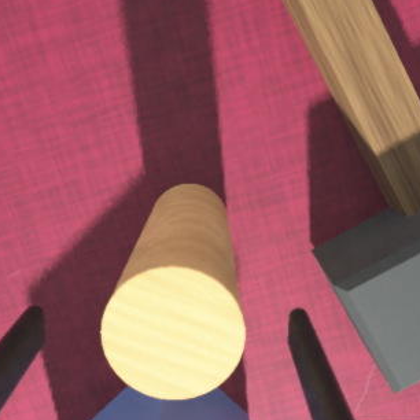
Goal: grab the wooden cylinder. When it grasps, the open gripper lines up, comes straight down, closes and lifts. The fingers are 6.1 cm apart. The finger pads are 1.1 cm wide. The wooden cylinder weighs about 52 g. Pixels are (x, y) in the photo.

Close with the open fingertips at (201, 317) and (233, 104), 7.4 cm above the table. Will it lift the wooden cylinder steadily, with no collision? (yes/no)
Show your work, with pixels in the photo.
Way in: a finger hits the wooden cylinder at (184, 381).
Answer: no
